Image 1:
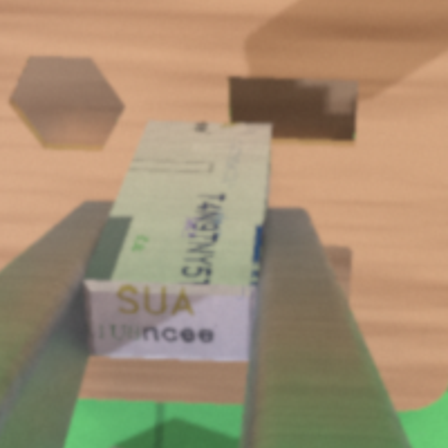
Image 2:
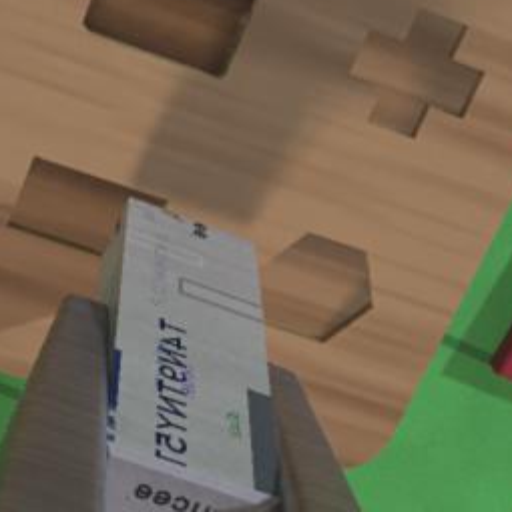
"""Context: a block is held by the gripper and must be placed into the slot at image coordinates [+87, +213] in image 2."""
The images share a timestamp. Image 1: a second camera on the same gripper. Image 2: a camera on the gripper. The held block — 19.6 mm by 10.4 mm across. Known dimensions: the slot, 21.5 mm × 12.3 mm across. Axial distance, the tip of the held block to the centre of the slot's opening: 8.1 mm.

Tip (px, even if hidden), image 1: [210, 150]
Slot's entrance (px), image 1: [292, 112]
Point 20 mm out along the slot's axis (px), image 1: [286, 171]
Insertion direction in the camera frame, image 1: [0.03, -0.56, 0.83]
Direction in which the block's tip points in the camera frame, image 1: [0.00, -0.47, 0.88]
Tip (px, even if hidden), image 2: [178, 245]
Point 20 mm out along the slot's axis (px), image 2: [85, 277]
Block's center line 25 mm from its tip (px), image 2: [177, 351]
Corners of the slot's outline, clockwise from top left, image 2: [34, 155], [168, 200], [139, 269], [6, 226]
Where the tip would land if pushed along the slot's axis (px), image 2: [175, 220]
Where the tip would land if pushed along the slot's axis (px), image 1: [216, 127]

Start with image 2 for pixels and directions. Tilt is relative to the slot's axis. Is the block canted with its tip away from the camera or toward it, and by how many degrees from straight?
Tip toward the camera, 4°

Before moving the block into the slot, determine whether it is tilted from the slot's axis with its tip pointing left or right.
Right

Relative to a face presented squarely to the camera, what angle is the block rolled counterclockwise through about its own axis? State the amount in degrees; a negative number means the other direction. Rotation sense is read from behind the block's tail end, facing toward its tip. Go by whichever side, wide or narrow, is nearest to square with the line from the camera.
-22

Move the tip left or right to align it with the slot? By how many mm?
13.2 mm left

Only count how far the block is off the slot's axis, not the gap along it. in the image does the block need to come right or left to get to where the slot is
left

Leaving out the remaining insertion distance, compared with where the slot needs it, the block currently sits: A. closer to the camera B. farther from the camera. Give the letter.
B

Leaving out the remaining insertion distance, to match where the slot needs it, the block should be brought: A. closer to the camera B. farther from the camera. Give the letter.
A

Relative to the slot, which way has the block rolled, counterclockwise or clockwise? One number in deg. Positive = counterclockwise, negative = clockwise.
-1

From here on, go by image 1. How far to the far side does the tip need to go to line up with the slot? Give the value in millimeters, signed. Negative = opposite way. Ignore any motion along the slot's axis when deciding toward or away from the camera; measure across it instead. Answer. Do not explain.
-5.6

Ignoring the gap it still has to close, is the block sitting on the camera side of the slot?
No
